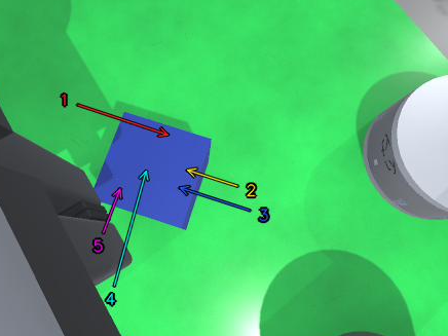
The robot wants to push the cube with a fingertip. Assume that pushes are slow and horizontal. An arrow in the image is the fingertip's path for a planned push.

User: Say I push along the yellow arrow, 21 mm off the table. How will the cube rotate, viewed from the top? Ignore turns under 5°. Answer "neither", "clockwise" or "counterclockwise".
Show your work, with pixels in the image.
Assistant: The push goes from (237, 186) to (187, 170).
In the image, it goes mostly left.
The center of mass is at (158, 177).
The push's line passes above the center of mass.
Pushing left, above the center of mass, turns it counterclockwise.
Answer: counterclockwise
